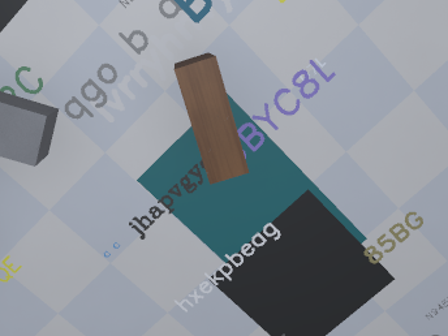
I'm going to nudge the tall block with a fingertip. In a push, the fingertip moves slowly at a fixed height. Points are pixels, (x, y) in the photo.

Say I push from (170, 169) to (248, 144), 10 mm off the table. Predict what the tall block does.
It slides, and turns counterclockwise by about 35° (seen from above).
